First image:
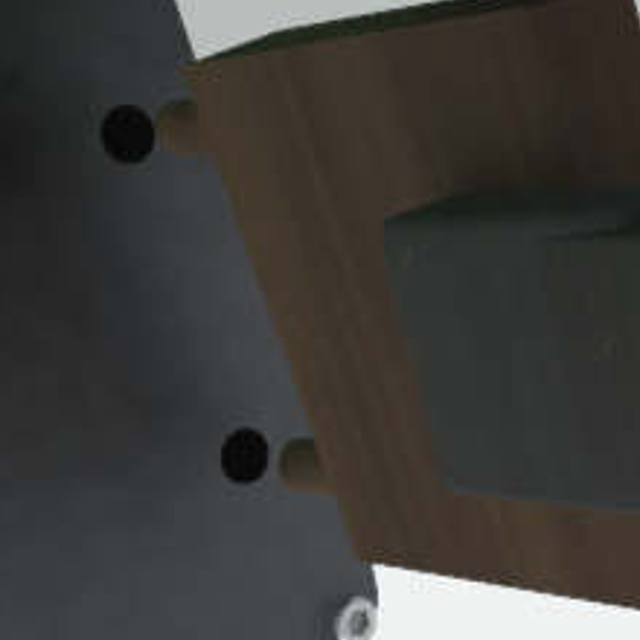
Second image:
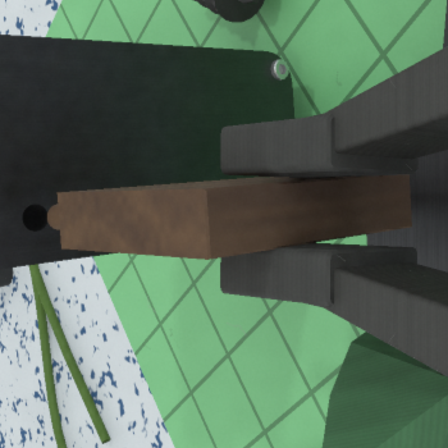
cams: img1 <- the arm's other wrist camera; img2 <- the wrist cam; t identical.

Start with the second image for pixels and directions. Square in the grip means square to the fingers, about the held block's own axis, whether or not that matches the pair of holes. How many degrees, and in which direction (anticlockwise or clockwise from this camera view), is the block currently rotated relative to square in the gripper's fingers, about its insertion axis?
5°, anticlockwise

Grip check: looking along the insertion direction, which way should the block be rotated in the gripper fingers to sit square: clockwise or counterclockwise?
Clockwise

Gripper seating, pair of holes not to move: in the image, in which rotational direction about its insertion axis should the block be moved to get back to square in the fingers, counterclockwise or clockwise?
Clockwise
